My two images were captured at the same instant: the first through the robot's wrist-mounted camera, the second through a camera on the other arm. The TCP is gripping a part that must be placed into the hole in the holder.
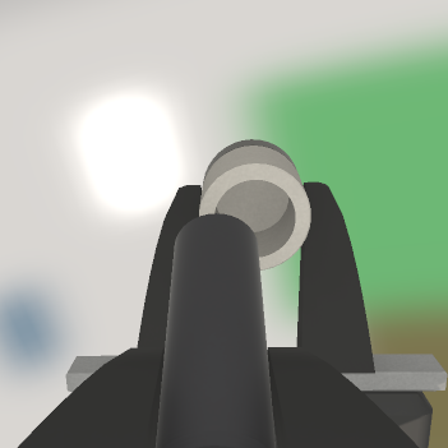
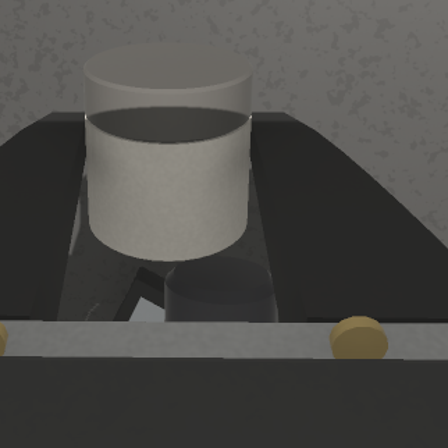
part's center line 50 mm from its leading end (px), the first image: (215, 408)
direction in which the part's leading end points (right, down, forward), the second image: [0.01, -1.00, -0.07]
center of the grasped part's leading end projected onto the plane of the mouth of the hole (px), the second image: (222, 227)
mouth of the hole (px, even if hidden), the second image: (167, 218)
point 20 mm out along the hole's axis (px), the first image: (258, 249)
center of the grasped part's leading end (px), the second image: (221, 272)
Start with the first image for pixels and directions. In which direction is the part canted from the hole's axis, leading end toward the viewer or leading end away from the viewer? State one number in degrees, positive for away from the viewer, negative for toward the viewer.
-13
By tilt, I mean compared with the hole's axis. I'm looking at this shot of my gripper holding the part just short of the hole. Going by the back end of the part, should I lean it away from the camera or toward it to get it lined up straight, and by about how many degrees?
Toward the camera, 13°
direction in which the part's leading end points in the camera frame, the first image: [0.03, -0.66, 0.75]
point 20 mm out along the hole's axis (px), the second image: (167, 314)
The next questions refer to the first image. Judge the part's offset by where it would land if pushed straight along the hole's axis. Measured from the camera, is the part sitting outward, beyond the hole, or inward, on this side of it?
Outward
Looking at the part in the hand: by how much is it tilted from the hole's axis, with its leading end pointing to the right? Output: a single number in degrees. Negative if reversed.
0
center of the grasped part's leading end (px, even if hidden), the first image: (216, 246)
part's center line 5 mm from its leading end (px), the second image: (220, 300)
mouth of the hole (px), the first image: (254, 220)
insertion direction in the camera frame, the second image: [-0.01, -0.95, -0.30]
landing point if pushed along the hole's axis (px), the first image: (216, 233)
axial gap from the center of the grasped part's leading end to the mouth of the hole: 8.8 mm
